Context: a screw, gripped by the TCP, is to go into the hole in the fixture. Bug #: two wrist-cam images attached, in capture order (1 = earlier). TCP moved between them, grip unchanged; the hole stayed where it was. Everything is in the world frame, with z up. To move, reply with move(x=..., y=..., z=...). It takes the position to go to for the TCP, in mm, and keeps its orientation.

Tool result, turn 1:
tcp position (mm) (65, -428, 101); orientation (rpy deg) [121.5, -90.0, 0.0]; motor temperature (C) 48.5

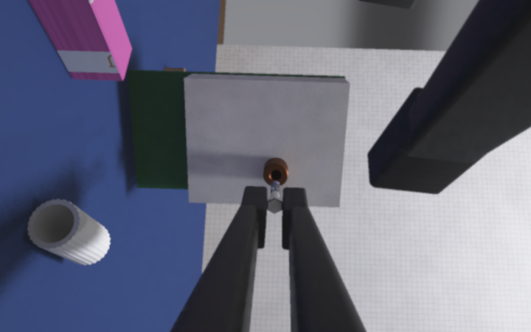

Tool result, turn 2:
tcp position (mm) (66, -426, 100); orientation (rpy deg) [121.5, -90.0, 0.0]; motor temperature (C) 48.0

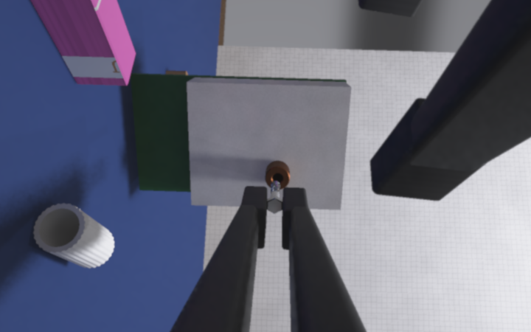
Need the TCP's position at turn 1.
(65, -428, 101)

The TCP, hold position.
move(x=66, y=-426, z=100)
